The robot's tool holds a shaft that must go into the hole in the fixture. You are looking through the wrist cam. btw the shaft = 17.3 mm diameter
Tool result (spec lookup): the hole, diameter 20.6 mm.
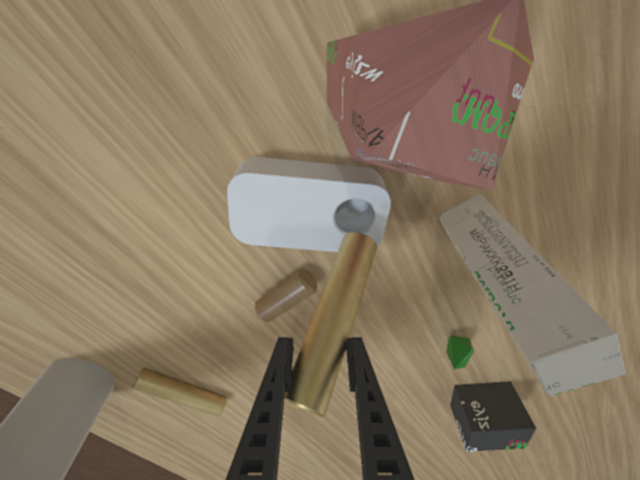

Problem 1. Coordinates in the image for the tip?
(360, 242)
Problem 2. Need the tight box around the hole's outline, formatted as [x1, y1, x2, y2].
[334, 199, 375, 234]
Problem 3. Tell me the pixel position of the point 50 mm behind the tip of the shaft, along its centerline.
(326, 340)
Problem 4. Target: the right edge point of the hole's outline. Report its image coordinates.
(375, 213)
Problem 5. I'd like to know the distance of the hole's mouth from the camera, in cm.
16.0 cm
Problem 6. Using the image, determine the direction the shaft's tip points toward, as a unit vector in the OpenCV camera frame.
[0.34, -0.79, 0.50]
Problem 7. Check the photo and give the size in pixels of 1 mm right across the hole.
2.0
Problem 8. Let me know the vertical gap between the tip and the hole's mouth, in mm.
11.6 mm
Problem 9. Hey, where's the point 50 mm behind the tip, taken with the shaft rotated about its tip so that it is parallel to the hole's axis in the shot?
(375, 321)
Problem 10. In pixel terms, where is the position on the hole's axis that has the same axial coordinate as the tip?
(357, 229)
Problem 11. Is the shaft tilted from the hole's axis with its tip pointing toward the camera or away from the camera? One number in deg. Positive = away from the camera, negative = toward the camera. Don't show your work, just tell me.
-19
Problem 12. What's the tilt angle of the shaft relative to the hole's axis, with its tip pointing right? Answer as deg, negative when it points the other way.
25
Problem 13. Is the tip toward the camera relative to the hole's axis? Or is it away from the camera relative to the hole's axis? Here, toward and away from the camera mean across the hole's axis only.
Away
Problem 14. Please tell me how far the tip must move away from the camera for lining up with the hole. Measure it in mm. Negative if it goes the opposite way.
-7.4
